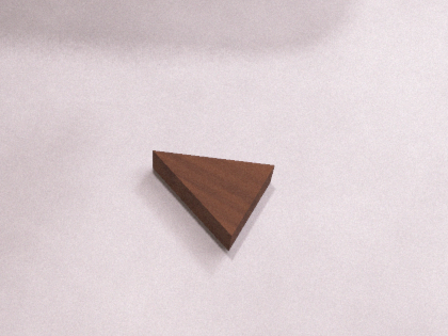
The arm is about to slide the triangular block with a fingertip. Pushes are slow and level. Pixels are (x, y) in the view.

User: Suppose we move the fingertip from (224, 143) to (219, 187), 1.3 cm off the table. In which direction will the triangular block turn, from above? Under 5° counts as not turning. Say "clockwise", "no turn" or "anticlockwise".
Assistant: no turn
